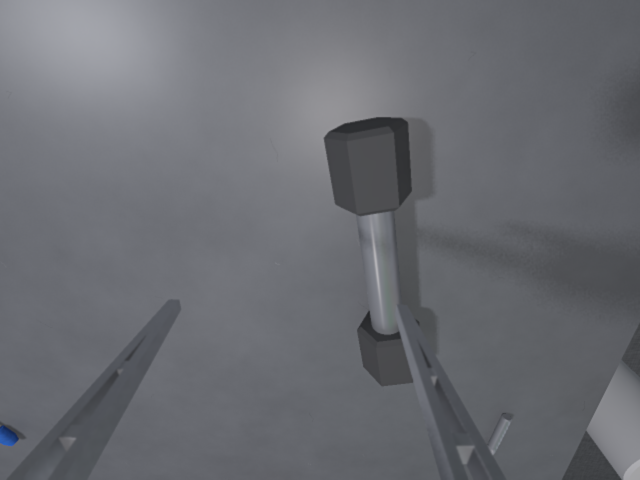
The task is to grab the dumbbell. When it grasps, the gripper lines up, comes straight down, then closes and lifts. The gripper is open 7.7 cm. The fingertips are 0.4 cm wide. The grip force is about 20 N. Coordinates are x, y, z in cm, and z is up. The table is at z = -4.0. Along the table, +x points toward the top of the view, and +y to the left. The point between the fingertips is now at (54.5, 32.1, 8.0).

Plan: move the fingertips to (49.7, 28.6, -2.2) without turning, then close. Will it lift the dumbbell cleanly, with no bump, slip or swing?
Yes.
